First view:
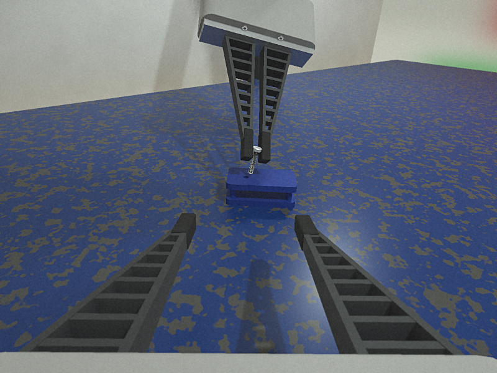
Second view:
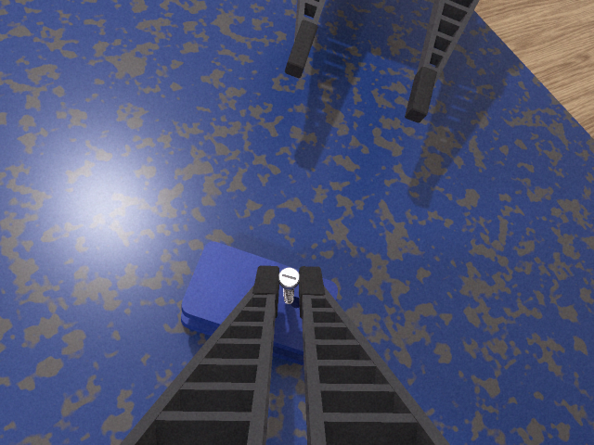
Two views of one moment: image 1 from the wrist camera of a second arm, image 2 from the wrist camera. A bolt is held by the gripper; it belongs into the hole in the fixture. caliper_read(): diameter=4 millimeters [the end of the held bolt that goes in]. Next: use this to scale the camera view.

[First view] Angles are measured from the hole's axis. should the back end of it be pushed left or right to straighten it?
left
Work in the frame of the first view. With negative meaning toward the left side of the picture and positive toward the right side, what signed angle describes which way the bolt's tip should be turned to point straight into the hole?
+11.6°
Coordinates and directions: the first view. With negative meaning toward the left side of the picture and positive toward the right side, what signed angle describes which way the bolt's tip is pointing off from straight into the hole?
-11.6°
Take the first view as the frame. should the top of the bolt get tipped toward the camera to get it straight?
yes
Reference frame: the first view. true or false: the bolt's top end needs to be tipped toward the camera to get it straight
true
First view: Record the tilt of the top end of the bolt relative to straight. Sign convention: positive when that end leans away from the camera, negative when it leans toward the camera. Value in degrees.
2.6°
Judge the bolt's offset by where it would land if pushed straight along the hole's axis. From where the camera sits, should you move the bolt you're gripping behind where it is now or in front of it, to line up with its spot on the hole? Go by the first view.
In front
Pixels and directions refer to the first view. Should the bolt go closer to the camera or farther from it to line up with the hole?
Closer
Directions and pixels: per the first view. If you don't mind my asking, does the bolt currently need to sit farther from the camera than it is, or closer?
closer
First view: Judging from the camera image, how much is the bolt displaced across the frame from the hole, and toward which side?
3.5 mm toward the right
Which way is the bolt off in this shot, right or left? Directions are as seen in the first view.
It's off to the right.
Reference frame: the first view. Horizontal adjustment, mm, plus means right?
-3.5 mm
